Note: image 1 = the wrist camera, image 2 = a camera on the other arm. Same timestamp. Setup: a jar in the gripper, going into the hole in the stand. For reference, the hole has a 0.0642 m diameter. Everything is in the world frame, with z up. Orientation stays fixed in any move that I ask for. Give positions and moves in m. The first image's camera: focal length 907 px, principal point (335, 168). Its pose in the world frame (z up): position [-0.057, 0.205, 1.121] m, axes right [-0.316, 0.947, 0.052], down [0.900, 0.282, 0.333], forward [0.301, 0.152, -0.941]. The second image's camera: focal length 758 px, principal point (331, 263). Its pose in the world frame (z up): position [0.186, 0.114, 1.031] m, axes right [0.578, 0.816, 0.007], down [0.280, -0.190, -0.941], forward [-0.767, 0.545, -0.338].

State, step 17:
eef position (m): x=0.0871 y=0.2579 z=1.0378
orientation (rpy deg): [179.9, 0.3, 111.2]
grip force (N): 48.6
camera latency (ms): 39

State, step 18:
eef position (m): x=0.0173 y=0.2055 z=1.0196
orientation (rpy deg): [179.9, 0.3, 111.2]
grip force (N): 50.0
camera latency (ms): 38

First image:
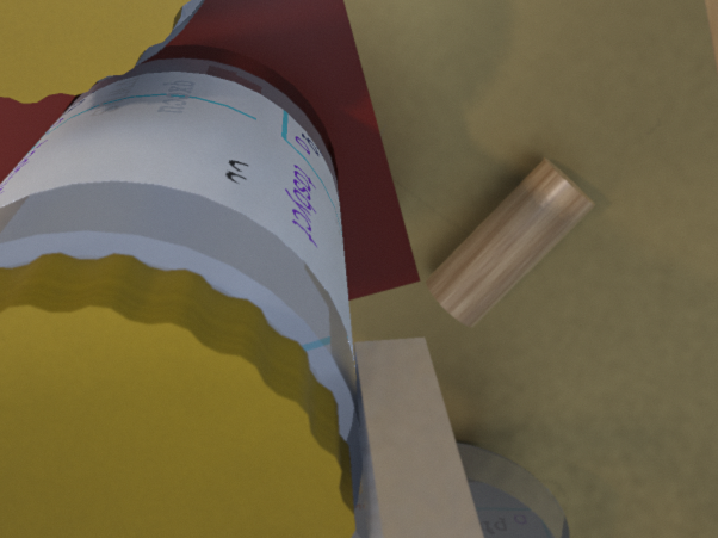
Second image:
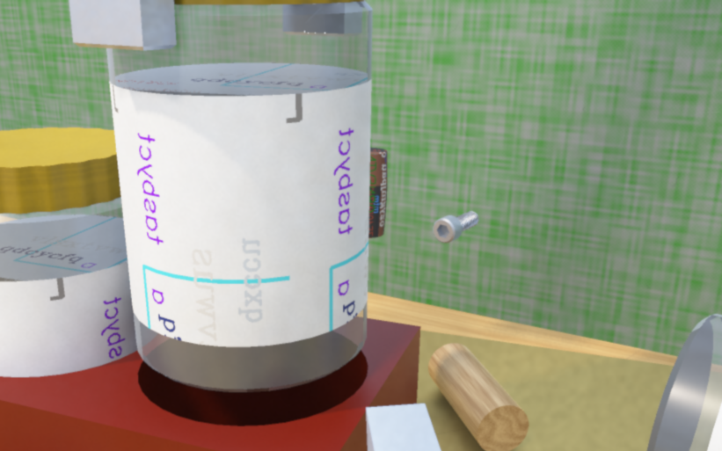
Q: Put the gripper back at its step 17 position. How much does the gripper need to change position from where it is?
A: x=0.0698 y=0.0524 z=0.0182
